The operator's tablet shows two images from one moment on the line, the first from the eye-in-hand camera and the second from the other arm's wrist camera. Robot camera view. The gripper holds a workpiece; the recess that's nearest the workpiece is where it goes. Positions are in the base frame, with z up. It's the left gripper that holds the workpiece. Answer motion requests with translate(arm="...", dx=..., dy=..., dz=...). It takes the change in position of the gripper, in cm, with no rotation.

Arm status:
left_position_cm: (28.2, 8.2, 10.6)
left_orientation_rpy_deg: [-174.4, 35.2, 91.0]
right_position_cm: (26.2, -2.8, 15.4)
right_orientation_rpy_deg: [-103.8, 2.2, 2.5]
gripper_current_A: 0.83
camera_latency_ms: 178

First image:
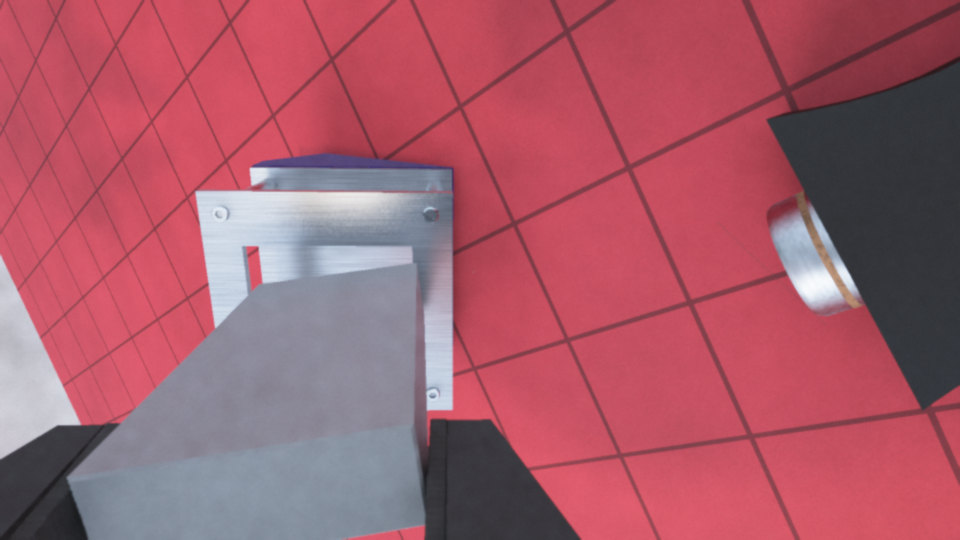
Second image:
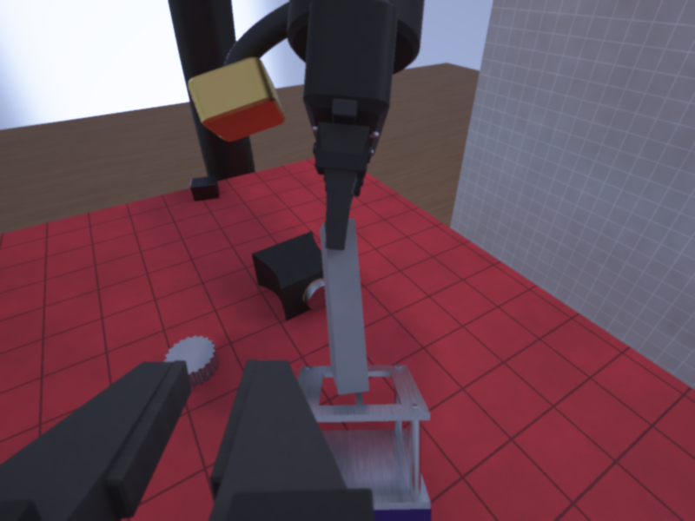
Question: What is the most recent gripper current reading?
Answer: 0.83 A

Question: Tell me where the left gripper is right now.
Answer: (28.2, 8.2, 10.6)
